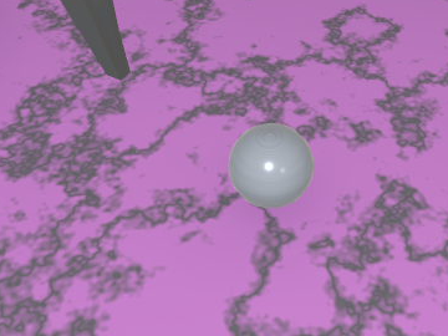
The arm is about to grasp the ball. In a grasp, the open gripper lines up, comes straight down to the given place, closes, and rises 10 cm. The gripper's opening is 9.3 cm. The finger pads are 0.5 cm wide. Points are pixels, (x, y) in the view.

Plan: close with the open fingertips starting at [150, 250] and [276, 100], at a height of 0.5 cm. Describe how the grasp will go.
The fingers miss it, and close on air.
